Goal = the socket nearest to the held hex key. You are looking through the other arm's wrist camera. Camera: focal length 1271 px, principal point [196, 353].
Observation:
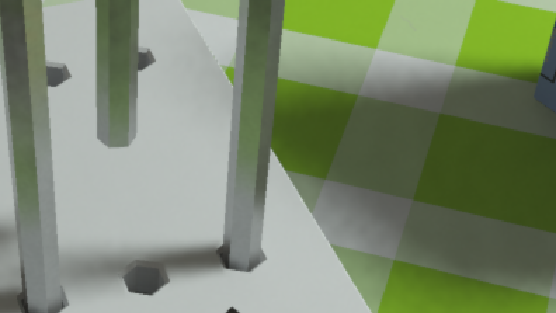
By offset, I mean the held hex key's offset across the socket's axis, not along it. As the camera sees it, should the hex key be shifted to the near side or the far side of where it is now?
the near side
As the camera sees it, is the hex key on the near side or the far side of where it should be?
the far side
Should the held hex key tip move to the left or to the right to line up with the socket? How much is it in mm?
3.7 mm right
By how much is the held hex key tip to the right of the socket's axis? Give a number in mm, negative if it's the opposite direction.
-3.7
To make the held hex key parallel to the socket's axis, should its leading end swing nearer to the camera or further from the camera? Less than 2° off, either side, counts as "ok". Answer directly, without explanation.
further
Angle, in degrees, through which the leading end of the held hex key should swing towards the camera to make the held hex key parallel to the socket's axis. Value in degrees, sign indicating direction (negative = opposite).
-3
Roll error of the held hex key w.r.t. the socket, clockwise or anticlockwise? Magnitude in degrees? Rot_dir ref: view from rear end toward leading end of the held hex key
19° anticlockwise
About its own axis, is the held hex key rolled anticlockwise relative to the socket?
yes
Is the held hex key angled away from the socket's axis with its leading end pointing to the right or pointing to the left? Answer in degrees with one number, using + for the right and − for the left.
-1
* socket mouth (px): [143, 277]
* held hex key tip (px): [116, 138]
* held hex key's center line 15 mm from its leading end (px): [117, 46]
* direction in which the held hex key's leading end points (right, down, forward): [-0.05, 0.70, 0.71]
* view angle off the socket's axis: 45°
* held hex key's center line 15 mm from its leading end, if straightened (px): [115, 49]
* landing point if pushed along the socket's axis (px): [118, 225]
